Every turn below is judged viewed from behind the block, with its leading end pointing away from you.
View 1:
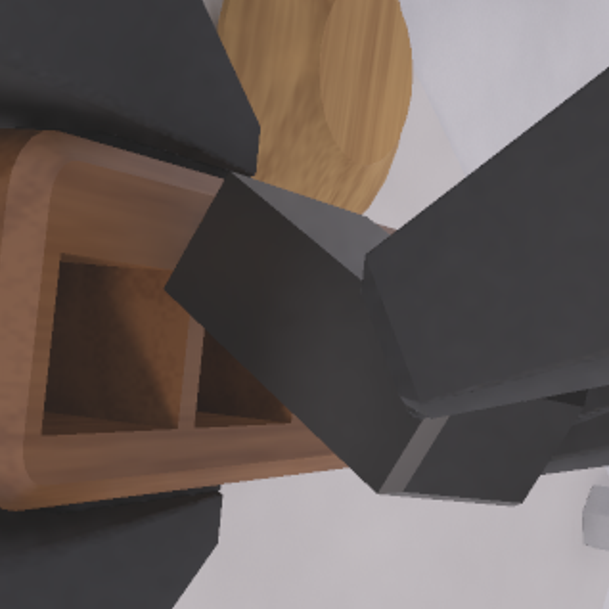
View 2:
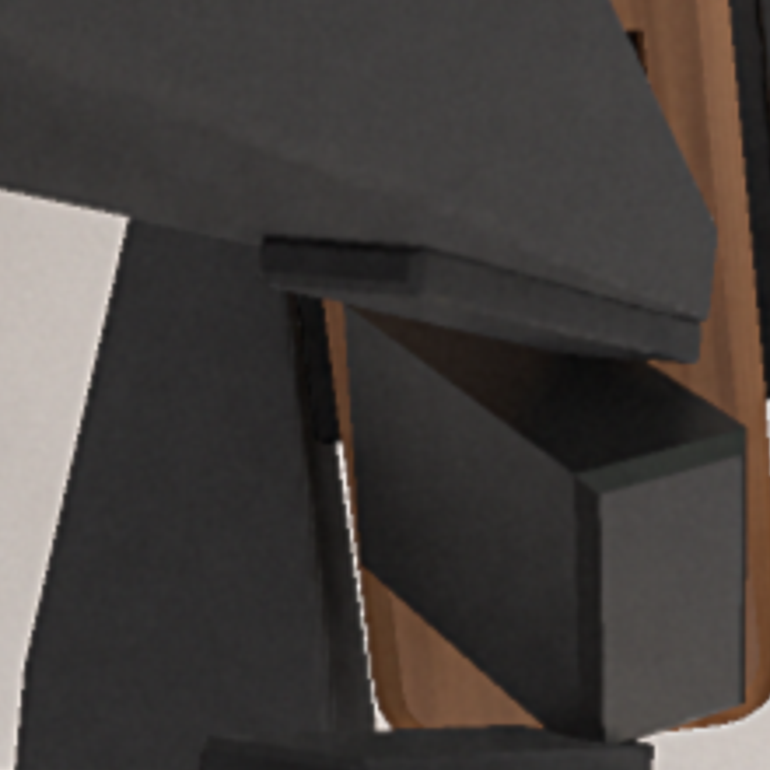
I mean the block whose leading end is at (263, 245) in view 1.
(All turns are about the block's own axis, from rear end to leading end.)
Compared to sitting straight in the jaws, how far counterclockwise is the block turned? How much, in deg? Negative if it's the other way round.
21

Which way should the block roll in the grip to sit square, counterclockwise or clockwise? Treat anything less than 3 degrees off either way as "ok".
Clockwise
